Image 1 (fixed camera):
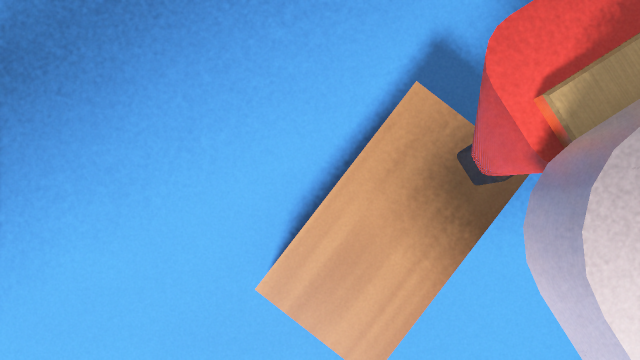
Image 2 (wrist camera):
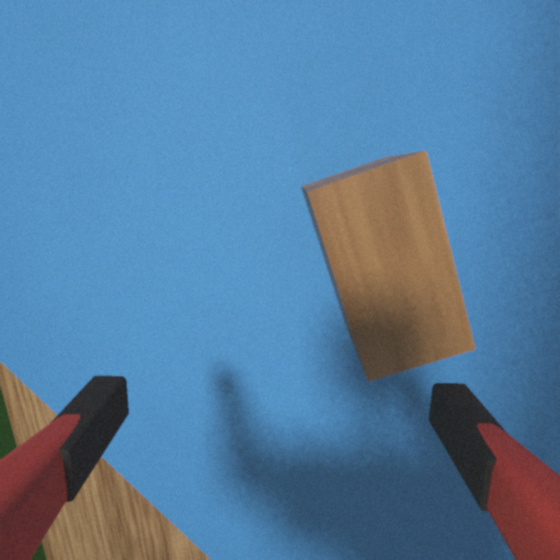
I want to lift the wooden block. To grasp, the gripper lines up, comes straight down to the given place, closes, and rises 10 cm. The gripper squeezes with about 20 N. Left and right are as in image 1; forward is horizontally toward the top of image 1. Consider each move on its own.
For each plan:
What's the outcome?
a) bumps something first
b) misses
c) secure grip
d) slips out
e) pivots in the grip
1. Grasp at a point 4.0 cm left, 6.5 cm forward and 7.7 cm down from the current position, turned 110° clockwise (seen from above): d
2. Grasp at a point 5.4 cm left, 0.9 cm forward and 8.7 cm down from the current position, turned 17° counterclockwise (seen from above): c
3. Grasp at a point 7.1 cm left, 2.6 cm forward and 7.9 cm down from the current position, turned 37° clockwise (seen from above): d
